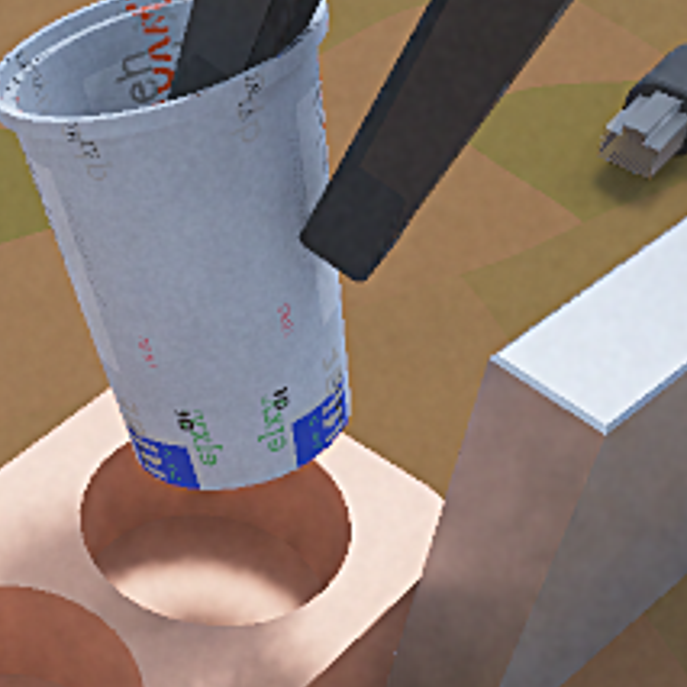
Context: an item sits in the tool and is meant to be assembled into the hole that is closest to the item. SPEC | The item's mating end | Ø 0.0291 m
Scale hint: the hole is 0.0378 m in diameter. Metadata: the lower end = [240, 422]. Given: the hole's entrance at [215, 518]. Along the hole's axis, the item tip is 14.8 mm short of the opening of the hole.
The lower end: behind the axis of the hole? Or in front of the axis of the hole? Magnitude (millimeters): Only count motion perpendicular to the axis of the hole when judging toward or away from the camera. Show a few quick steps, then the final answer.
Lower end at [240, 422], hole at [215, 518]
Gap along the axis ≈ 14.8 mm
Pushed straight in, it lands at [229, 497]
Its miss has a component of 22.5 px away from the viewer
Scale that way ≈ 5.31 px/mm
Offset = 22.5 / 5.31 = 4.2 mm
So: behind, 4.2 mm

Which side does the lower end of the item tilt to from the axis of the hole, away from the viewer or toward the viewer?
toward

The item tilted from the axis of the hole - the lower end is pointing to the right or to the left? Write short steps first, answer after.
Lower end at [240, 422]
50 mm back along its center line: [155, 52]
If it were straight, that would be at [287, 81]
The difference has a component of 137.8 px to the left
At about 9.26 px/mm, that's 137.8 / 9.26 = 14.9 mm
Its back end leans asin(14.9 / 50) = 17° that way, so its lower end points to the right
So: right

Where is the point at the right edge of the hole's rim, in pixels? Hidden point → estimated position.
[351, 535]

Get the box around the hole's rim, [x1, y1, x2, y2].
[80, 422, 351, 625]

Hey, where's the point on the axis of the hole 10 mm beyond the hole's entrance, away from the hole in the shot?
[221, 468]

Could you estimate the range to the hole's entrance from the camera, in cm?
20.5 cm

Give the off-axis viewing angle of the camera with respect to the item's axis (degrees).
57 deg

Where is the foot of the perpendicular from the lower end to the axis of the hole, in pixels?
[225, 443]

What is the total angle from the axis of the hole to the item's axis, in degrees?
20 deg
